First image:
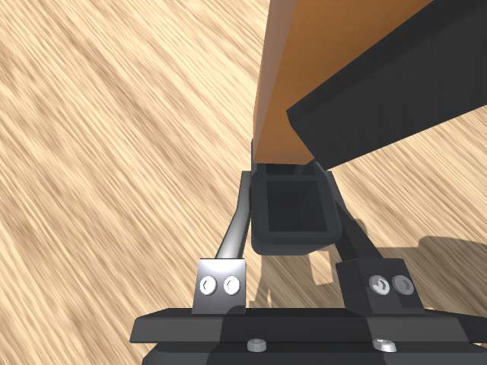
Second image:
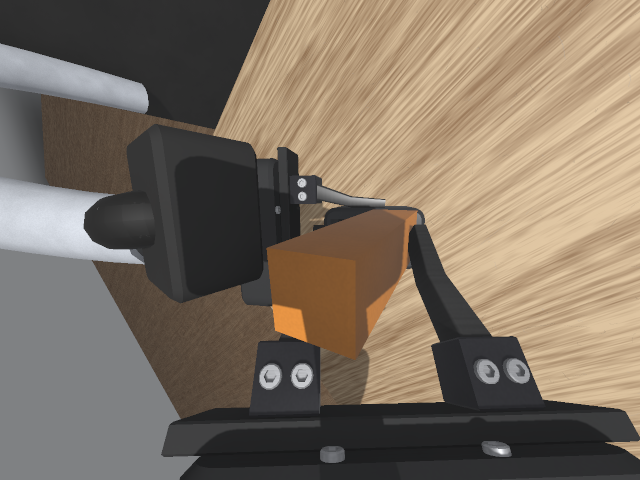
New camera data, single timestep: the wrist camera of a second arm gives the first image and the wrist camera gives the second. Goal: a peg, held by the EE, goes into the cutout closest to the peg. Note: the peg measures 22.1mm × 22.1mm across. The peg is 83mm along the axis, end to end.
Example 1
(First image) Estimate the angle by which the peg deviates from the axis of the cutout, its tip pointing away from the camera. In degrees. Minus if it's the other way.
16

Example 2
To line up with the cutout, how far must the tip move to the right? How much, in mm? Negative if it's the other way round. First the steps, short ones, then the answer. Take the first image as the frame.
Tip at (278,140), cutout at (288,155)
Gap along the axis ≈ 11.0 mm
Pushed straight in, it lands at (275,156)
Its miss has a component of 12.3 px to the left
Scale that way ≈ 2.07 px/mm
Offset = 12.3 / 2.07 = 5.9 mm
So: 5.9

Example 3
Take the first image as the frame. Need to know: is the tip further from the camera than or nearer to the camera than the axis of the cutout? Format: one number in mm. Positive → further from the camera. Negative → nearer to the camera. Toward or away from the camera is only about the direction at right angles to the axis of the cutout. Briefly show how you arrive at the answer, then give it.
Tip at (278,140), cutout at (288,155)
Gap along the axis ≈ 11.0 mm
Pushed straight in, it lands at (275,156)
Its miss has a component of 3.8 px nearer to the camera
Scale that way ≈ 1.61 px/mm
Offset = 3.8 / 1.61 = 2.4 mm
So: -2.4

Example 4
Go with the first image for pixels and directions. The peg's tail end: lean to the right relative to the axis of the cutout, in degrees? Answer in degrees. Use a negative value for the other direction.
9
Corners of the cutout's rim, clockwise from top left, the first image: (264,138), (307,138), (315,174), (266,174)
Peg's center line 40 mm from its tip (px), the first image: (325,50)
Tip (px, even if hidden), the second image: (394,230)
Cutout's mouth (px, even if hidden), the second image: (392,238)
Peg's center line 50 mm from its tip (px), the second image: (360,258)
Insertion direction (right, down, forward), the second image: [0.20, -0.18, 0.96]
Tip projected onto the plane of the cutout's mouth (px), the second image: (392,228)
